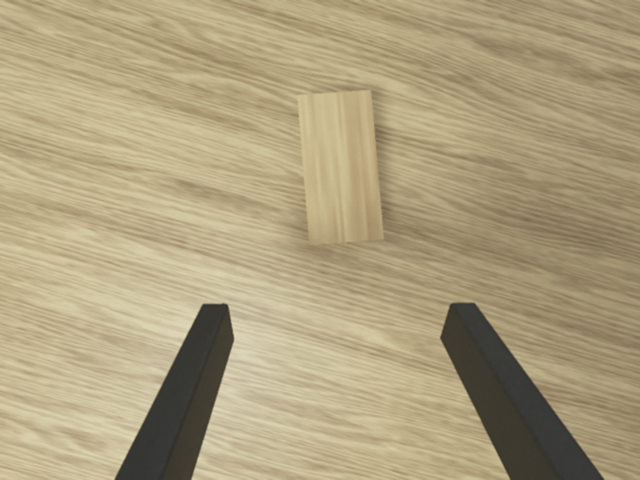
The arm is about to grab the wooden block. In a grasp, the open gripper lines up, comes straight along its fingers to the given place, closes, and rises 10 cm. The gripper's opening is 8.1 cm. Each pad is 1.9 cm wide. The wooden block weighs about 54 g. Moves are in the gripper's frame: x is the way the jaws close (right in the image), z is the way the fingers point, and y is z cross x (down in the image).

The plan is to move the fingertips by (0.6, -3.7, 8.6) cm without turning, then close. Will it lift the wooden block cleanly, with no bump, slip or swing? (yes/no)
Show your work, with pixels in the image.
Open fingertips: (271, 165) and (409, 166)
Their height above the table: 1.6 cm
Way in: clear.
The fingers overlap it by 1.8 cm from their tips.
Width at the pads: 4.2 cm
Once gripped, the pads press on it about 5° from head-on.
Weight: about 54 g
Center of mass: (338, 173)
The pads can hold that.
Answer: yes

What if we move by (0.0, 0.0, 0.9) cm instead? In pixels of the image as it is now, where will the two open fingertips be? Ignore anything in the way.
(238, 304) and (434, 303)

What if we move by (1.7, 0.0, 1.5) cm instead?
(280, 294) and (467, 293)

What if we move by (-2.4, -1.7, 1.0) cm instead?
(168, 267) and (380, 267)

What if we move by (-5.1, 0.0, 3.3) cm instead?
(141, 270) and (311, 269)

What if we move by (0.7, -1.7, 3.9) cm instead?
(263, 233) and (431, 234)

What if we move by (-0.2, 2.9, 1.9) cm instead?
(245, 335) and (410, 334)
